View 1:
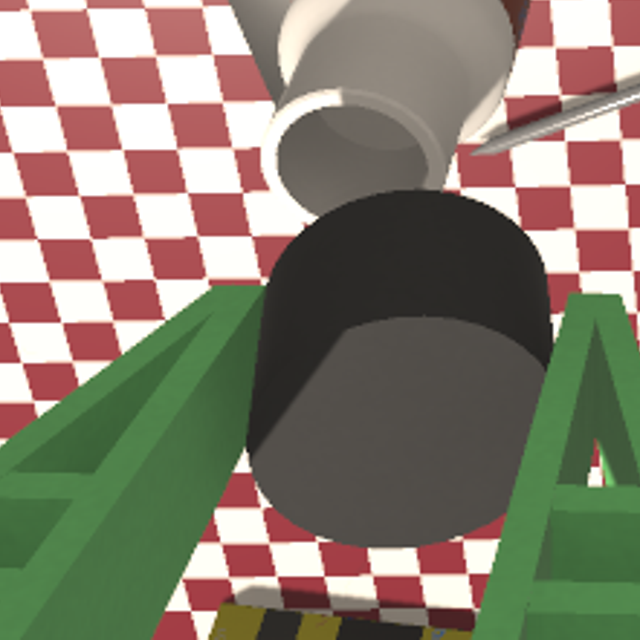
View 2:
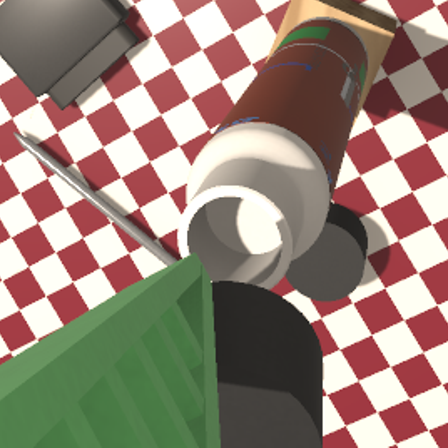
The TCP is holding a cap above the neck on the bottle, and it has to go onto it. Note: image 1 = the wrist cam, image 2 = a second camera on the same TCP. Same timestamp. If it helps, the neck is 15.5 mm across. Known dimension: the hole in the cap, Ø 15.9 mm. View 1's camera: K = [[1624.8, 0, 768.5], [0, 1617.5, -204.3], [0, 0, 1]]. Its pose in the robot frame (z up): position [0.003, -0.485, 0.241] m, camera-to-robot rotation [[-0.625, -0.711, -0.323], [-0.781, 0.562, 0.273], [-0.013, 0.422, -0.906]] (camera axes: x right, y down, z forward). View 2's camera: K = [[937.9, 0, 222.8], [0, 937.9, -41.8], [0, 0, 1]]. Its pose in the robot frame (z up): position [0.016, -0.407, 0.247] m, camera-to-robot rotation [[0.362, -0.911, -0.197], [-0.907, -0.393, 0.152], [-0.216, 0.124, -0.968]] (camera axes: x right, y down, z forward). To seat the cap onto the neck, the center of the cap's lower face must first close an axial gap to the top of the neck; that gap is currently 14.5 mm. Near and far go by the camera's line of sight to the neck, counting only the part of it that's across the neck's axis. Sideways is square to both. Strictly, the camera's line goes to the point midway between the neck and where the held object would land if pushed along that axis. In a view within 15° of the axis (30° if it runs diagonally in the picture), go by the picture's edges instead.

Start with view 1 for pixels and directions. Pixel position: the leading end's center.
[408, 299]

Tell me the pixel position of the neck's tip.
[352, 167]

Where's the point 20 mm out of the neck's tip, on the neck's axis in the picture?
[284, 342]

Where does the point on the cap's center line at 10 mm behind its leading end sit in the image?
[407, 397]

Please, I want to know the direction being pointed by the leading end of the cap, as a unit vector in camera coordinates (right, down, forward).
[-0.19, -0.41, 0.89]

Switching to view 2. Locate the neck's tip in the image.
[233, 242]

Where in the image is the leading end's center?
[232, 356]

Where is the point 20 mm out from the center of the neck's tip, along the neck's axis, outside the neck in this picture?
[196, 318]

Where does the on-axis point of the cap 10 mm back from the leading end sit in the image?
[223, 422]

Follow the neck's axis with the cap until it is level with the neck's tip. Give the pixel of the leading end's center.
[255, 297]

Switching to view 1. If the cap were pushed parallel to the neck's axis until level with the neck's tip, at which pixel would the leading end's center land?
[445, 177]

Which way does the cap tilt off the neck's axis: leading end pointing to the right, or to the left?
left

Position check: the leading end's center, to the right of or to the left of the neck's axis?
right

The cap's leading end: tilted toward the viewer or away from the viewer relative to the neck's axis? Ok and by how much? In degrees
5° away

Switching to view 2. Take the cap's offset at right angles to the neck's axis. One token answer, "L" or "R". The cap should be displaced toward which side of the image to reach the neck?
L

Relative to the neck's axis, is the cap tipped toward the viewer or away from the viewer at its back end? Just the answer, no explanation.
away

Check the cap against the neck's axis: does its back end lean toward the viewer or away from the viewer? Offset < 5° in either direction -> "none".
away

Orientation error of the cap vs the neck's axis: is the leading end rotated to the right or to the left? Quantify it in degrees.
9° left

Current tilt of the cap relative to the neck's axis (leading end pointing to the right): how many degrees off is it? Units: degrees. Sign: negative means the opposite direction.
-9
